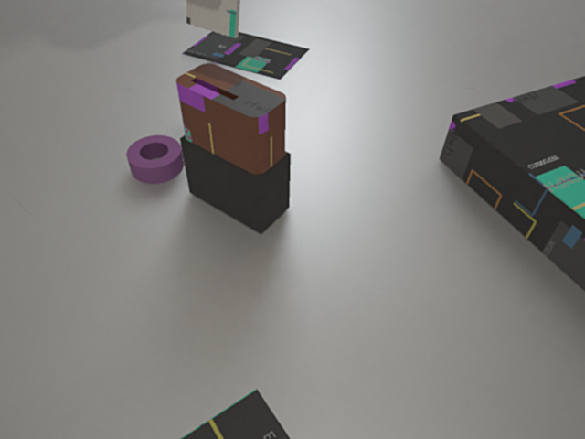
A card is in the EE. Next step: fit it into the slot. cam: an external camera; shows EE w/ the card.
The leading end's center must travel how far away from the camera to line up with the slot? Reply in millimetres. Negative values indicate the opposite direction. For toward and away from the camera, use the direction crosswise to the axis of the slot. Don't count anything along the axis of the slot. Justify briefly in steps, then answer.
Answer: Leading end at (211, 30), slot at (214, 88)
Gap along the axis ≈ 25.3 mm
Pushed straight in, it lands at (217, 86)
Its miss has a component of 1.5 px further from the camera
Scale that way ≈ 1.2 px/mm
Offset = 1.5 / 1.2 = 1.2 mm
Answer: -1.2
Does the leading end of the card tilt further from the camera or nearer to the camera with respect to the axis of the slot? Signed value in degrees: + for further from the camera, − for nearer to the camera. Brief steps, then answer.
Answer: If it were straight, the card would be seen about 66° from end-on
It's seen about 75° from end-on
Its tail end leans 75 - 66 = 9° further from the camera, so its leading end points nearer to the camera
Answer: -9
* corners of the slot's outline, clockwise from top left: (190, 80), (195, 77), (239, 96), (233, 100)
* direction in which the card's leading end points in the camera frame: [-0.13, 0.81, 0.57]
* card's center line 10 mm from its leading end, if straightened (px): (209, 5)
